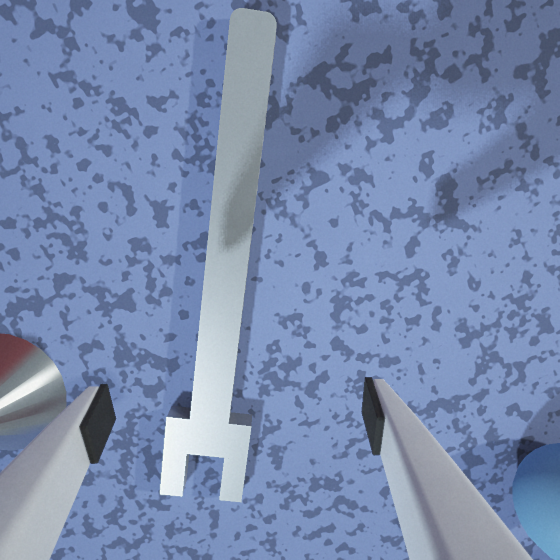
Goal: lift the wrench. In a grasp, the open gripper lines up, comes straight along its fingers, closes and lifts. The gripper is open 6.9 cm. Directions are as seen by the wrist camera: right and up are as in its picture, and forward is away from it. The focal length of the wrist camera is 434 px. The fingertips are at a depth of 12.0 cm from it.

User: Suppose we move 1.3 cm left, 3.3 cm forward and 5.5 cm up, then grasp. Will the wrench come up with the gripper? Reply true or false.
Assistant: false

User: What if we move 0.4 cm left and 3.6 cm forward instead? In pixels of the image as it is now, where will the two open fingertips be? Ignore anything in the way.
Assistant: (141, 372) and (332, 367)

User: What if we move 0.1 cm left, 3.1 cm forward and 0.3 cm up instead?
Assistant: (143, 366) and (341, 361)

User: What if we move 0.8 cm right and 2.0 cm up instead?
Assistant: (142, 327) and (392, 321)

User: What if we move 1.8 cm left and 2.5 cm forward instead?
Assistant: (87, 379) and (293, 374)

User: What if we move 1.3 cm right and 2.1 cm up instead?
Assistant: (161, 324) and (410, 319)

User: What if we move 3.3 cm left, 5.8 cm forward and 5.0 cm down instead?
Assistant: (86, 484) and (255, 479)
